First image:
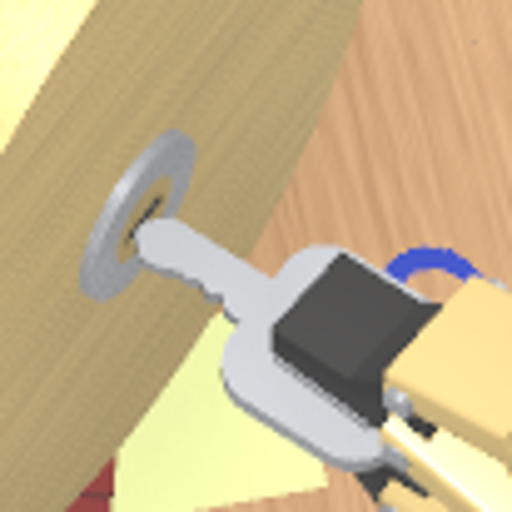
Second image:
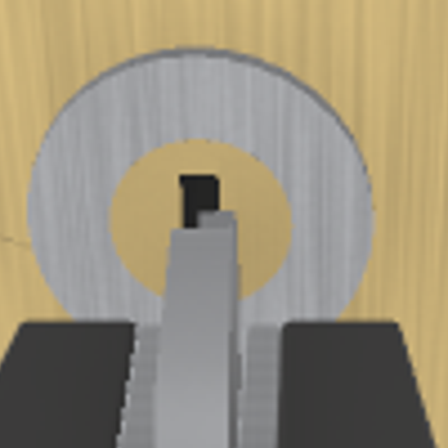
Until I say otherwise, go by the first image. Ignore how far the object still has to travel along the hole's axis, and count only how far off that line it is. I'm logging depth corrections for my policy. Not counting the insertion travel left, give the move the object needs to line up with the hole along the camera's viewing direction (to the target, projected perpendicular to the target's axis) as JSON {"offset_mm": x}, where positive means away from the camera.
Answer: {"offset_mm": -0.8}

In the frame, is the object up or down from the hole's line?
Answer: It's down from the line in the frame.

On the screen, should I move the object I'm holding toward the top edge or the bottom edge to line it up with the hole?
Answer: top
